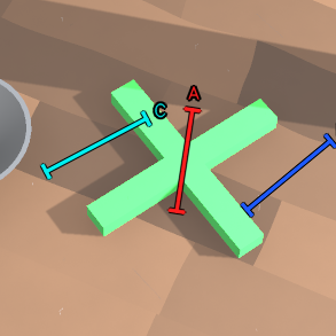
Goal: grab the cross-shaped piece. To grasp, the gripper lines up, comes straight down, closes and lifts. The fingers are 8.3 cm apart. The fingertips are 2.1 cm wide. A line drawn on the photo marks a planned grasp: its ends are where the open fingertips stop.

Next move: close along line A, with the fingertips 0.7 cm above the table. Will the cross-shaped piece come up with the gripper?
Yes
